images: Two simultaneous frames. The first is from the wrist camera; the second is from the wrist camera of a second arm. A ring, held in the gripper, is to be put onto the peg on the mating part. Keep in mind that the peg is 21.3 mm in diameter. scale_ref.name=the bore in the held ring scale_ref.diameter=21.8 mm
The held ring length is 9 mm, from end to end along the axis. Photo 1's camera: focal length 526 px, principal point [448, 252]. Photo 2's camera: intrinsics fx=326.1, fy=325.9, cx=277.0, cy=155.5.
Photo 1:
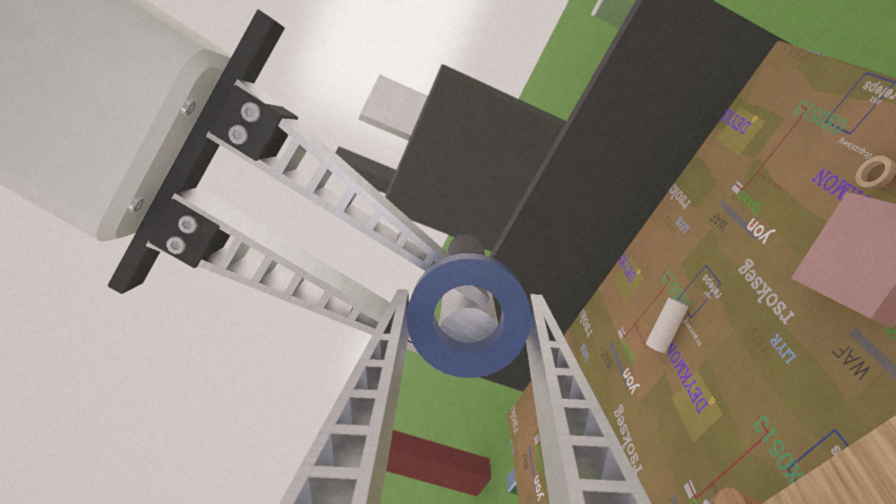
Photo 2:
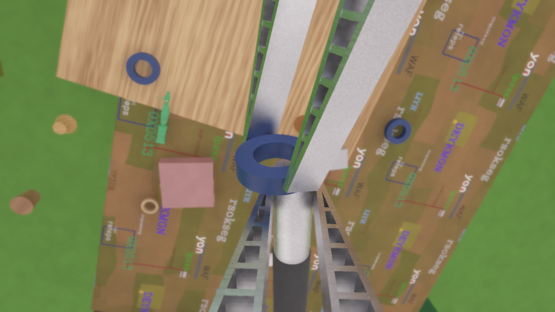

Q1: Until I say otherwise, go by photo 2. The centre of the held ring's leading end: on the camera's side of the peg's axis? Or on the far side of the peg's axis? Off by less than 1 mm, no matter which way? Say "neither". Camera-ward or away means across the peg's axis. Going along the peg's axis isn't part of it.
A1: camera's side
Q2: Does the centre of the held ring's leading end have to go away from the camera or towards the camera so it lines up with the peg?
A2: away
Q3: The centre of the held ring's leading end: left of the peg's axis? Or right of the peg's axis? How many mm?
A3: 8.7 mm left
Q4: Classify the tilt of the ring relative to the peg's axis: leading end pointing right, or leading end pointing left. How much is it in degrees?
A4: 0°
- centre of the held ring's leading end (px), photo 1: [468, 310]
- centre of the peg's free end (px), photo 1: [468, 338]
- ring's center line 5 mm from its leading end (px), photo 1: [468, 315]
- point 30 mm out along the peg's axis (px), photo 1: [469, 375]
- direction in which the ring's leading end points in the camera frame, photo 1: [0.03, -0.18, 0.98]
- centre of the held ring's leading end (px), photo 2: [276, 170]
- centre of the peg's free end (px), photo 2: [294, 169]
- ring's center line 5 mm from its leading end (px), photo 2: [276, 161]
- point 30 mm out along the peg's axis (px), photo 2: [296, 114]
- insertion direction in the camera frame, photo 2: [0.00, 0.84, 0.54]
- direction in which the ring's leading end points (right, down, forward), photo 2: [0.00, 0.84, 0.54]
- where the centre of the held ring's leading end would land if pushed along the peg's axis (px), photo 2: [276, 176]
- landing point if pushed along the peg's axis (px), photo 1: [468, 308]
